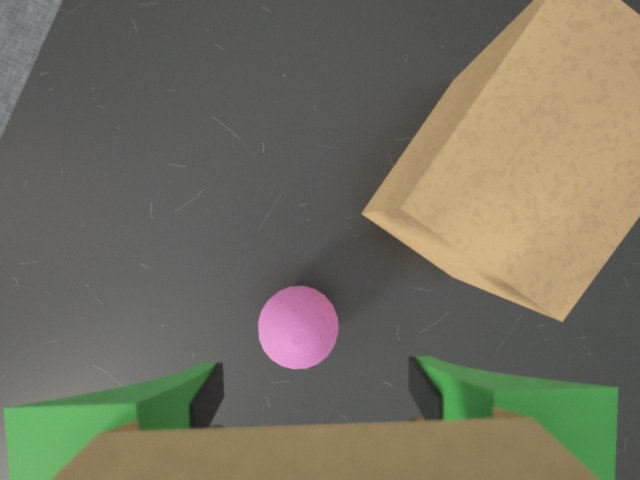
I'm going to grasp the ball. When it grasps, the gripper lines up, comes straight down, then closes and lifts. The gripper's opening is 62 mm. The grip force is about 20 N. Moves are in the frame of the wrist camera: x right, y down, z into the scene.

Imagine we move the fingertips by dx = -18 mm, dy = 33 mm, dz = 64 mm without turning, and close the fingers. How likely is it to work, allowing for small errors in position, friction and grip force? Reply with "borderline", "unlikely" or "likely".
unlikely

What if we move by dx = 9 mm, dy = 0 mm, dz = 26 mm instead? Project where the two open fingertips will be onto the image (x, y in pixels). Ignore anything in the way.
[264, 351] and [411, 347]

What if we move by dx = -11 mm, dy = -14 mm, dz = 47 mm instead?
[230, 307] and [359, 304]

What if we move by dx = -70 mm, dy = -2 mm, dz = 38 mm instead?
[94, 339] and [232, 335]
